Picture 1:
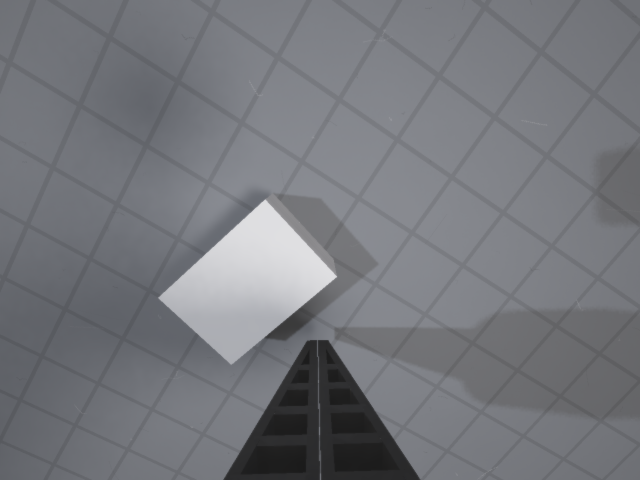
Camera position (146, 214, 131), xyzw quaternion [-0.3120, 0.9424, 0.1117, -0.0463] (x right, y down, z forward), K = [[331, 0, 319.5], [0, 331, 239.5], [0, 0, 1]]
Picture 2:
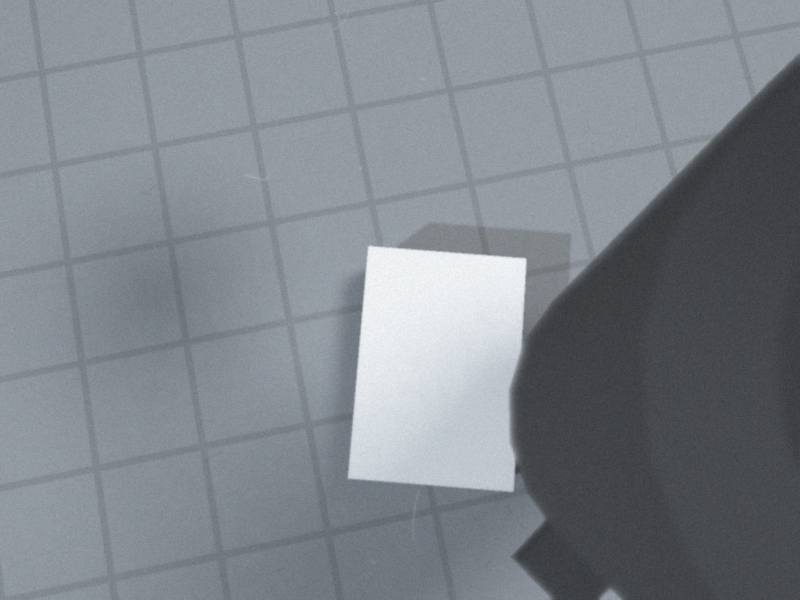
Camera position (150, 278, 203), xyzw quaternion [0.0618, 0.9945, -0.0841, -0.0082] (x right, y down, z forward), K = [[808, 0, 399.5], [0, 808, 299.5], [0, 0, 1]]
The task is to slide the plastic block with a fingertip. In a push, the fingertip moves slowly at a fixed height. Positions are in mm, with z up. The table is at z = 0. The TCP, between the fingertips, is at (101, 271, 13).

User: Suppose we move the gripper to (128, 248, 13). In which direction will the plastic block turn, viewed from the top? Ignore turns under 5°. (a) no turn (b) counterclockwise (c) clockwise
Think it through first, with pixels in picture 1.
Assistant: The push goes from (317, 346) to (296, 263).
In picture 1, it goes mostly up.
The center of mass is at (252, 276).
The push's line passes right of the center of mass.
Pushing up, right of the center of mass, turns it counterclockwise.
Answer: b
